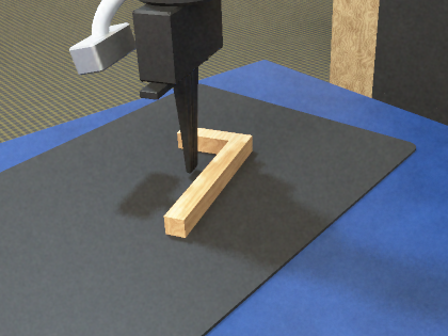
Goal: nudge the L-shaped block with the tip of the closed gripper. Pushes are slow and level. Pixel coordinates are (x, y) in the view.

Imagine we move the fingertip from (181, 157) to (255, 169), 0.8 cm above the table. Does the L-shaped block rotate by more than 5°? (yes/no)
yes
